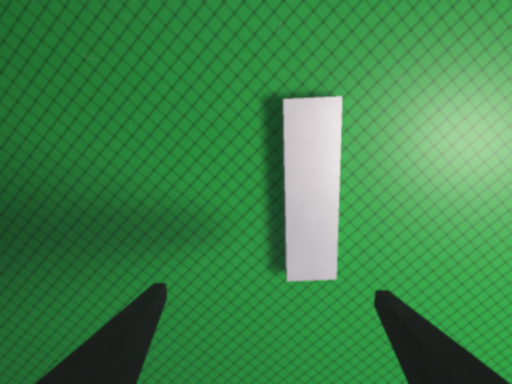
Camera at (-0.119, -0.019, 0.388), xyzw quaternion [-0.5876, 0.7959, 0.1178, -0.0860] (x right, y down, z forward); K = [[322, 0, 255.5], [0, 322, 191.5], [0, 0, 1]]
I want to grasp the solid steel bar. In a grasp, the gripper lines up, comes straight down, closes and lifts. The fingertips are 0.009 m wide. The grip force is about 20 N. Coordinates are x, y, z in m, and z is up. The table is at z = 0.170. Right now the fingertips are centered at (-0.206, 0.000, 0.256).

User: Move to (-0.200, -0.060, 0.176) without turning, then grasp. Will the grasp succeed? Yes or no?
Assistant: Yes

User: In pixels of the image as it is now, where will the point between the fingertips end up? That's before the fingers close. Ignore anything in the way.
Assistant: (348, 195)

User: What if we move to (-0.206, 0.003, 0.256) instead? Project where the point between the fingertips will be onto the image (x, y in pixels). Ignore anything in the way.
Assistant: (266, 294)
